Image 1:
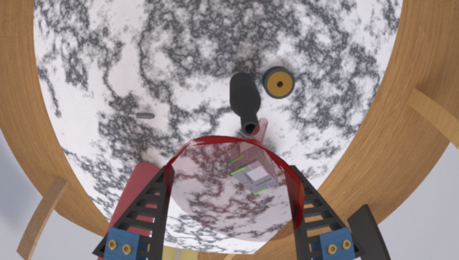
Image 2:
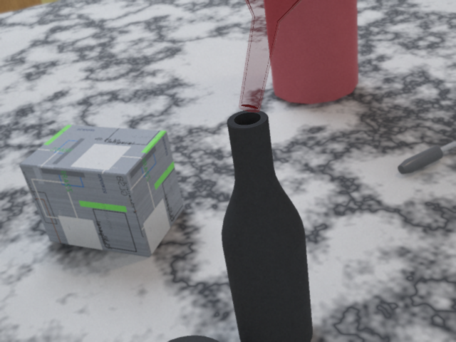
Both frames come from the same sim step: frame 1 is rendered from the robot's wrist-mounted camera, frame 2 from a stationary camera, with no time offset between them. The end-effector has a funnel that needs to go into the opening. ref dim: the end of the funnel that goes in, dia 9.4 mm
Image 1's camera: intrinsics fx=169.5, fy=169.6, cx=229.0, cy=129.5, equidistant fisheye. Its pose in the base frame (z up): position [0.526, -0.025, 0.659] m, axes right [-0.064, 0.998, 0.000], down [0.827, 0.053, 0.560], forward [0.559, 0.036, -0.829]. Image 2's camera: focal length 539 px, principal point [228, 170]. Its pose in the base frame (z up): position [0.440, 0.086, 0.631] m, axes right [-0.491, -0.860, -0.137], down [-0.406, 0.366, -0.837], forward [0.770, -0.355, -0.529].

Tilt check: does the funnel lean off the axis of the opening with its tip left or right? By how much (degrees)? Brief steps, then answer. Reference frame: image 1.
Tip at [263, 121]
50 mm back along its center line: [245, 166]
If it were straight, that would be at [277, 170]
The difference has a component of 30.6 px left
At about 1.86 px/mm, that's 30.6 / 1.86 = 16.5 mm
Its tail end leans asin(16.5 / 50) = 19° that way, so its tip points right
Final answer: right, 19 degrees
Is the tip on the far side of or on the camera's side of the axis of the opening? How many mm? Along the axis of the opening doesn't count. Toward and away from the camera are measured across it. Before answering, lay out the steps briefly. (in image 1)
Image 1: tip at [263, 121], opening at [250, 128]
Image 2: tip at [249, 109], opening at [247, 118]
Let g be the gap along the axis, d the offset away from image 1's camera, and s the offset to the right in image 1
s ≈ 11.5 mm
In image 1 it looks -3.5 mm out along the axis: 0.56 g + 0.82 d - 0.06 s = -3.5
In image 2 it looks 3.3 mm out along the axis: 0.89 g + 0.3 d - 0.34 s = 3.3
Solving: g = 12.0 mm, d = -11.6 mm
Final answer: camera's side, 11.6 mm
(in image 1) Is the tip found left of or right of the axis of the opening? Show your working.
Tip at [263, 121], opening at [250, 128]
Gap along the axis ≈ 11.8 mm
Pushed straight in, it lands at [261, 114]
Its miss has a component of 13.4 px right
Scale that way ≈ 1.17 px/mm
Offset = 13.4 / 1.17 = 11.5 mm
Final answer: right
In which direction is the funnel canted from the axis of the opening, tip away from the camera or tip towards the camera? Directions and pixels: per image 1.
away
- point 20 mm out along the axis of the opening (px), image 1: [253, 143]
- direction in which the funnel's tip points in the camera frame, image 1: [0.35, -0.51, 0.78]
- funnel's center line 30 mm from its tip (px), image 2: [265, 21]
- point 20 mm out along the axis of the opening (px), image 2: [240, 70]
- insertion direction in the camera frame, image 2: [0.14, 0.84, 0.53]
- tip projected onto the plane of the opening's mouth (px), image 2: [253, 138]
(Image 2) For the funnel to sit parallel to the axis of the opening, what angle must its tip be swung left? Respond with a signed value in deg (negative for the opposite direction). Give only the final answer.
-18
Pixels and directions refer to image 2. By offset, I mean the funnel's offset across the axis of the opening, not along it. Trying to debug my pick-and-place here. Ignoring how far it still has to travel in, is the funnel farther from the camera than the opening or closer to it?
Closer
